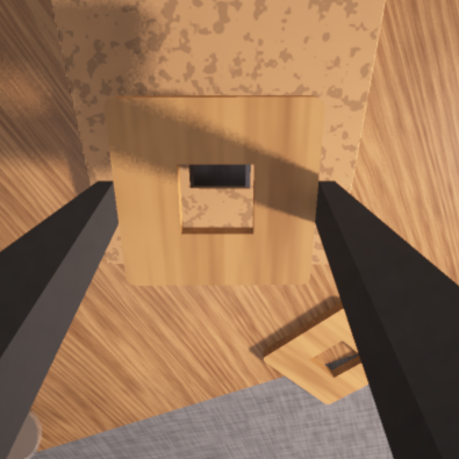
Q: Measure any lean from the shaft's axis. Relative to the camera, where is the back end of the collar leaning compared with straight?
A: Toward the camera

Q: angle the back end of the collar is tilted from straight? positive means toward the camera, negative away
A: +8°

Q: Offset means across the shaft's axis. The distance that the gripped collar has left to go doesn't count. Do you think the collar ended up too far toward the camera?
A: No

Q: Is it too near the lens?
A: No
